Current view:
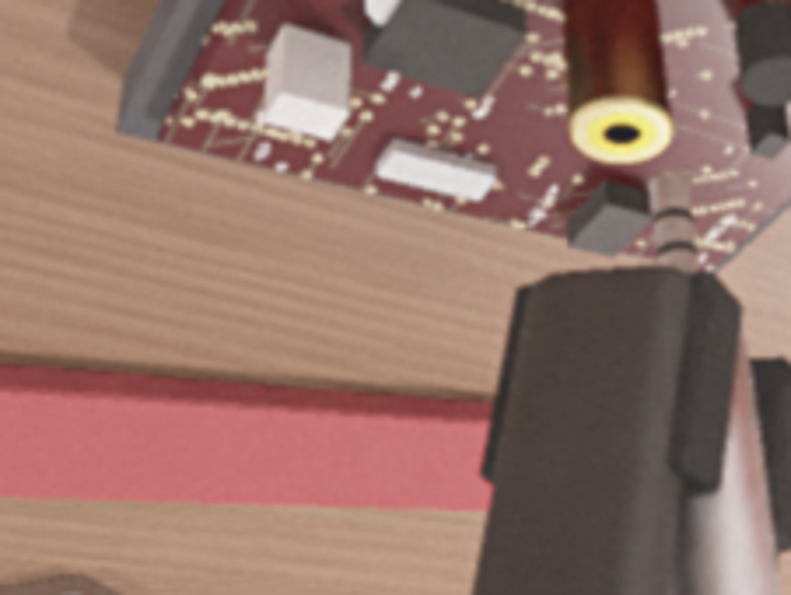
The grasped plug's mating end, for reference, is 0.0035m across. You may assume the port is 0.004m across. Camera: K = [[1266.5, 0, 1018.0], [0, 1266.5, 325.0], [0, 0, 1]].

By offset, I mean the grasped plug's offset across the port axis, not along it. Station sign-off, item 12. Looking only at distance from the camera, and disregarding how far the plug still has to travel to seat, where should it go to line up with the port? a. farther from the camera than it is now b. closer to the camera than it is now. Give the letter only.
a
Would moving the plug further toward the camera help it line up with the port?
No
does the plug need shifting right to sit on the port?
no
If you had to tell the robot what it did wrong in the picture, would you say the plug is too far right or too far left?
I'd say it's too far right.
